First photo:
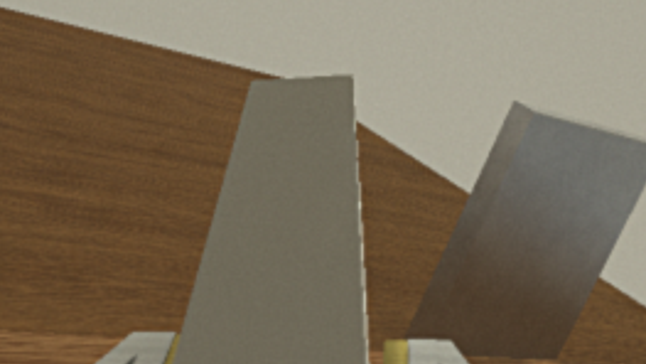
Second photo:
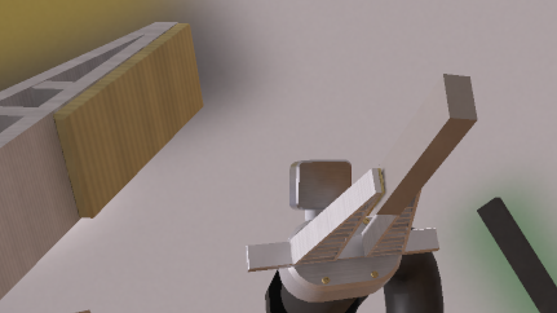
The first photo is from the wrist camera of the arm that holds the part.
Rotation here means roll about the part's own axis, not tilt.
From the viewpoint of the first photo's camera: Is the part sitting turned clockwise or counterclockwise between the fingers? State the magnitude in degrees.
Counterclockwise, 4.8°
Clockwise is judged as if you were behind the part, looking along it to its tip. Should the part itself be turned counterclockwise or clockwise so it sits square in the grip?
Clockwise
